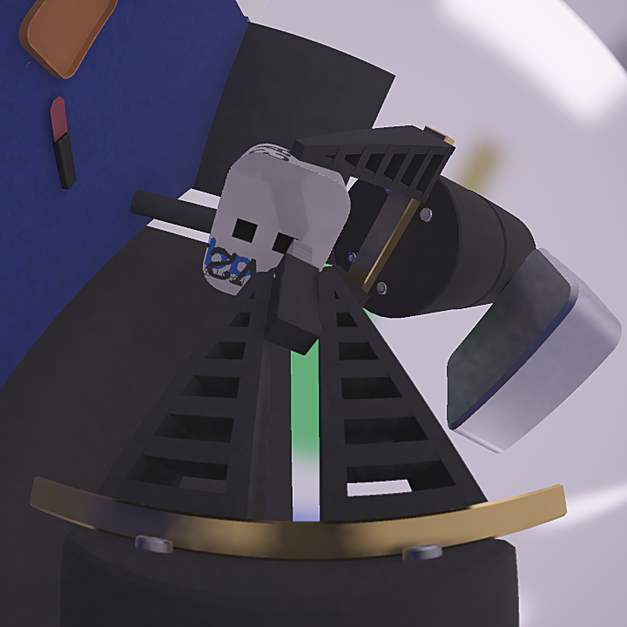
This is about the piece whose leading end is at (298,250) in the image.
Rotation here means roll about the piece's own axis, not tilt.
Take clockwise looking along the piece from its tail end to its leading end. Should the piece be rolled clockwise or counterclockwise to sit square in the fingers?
counterclockwise
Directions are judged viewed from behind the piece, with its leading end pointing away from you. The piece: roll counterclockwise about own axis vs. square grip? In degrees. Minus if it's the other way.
-29
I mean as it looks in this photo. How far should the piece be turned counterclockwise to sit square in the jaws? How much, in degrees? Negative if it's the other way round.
29
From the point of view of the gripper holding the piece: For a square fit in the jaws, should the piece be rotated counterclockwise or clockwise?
counterclockwise
